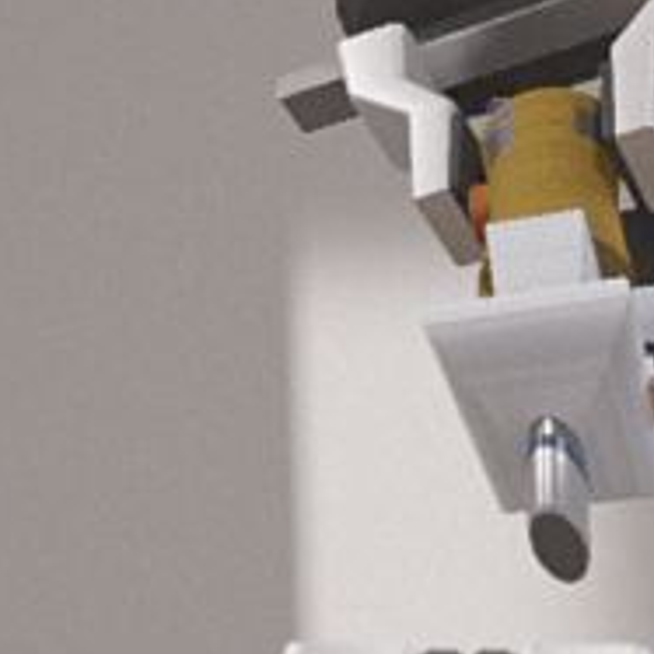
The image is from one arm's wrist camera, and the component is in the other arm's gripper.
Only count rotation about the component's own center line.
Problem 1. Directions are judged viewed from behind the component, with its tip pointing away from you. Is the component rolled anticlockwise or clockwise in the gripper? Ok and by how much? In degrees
Anticlockwise, 10.0 degrees
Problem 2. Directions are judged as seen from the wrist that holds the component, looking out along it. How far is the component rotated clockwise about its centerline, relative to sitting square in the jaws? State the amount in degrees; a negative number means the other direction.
-10.0
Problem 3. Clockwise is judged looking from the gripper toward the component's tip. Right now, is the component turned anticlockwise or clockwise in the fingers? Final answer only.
Anticlockwise
